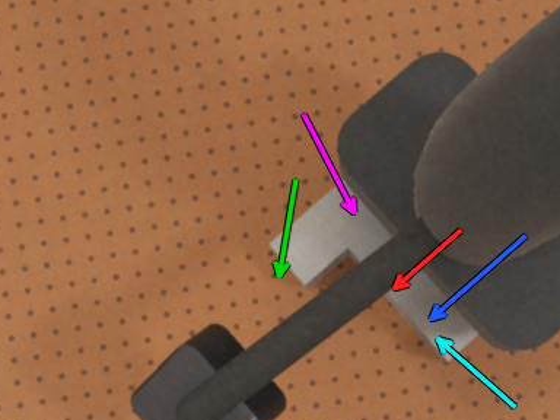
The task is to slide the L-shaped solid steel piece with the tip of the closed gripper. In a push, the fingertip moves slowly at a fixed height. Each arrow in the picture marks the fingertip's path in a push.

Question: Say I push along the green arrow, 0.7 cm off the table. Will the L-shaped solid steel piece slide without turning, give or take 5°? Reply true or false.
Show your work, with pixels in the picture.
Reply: The push goes from [295, 180] to [279, 275].
In the picture, it goes mostly down.
The center of mass is at [379, 264].
The push's line passes left of the center of mass.
Pushing down, left of the center of mass, turns it counterclockwise.
Answer: false
